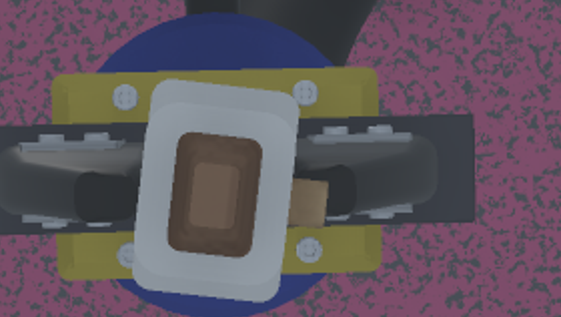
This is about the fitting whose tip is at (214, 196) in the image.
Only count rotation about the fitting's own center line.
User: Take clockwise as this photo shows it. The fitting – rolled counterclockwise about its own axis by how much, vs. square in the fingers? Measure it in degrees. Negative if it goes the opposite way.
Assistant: -8
